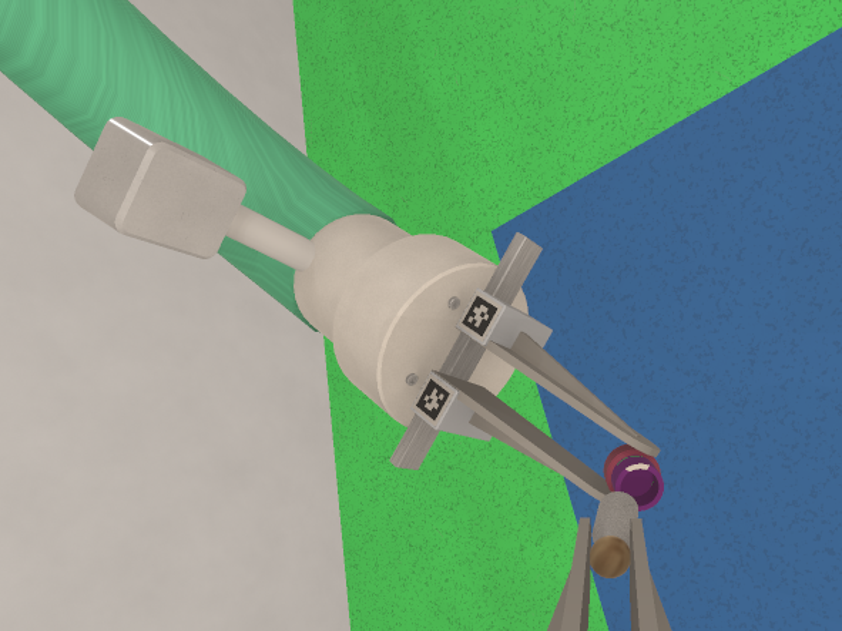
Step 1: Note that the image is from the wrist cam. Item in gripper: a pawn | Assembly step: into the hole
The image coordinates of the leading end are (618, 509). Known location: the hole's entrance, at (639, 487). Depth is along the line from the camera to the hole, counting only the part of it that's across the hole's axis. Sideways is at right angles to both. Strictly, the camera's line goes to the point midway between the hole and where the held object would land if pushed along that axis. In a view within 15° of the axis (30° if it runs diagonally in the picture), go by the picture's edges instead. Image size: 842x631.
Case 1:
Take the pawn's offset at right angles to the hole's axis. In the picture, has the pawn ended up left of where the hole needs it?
Yes
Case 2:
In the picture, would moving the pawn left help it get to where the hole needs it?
No
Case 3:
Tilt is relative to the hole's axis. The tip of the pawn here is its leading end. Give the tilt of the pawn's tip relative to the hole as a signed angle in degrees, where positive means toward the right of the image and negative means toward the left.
+12°
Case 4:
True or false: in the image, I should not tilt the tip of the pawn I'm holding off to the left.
False
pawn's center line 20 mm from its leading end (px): (613, 538)
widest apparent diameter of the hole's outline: 39 px
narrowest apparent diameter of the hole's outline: 37 px
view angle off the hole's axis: 19 degrees
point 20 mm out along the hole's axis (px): (650, 507)
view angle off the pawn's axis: 24 degrees
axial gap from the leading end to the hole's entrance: 11.0 mm
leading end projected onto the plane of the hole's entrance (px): (614, 498)
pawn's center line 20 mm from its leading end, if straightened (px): (627, 533)
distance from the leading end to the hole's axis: 8.9 mm
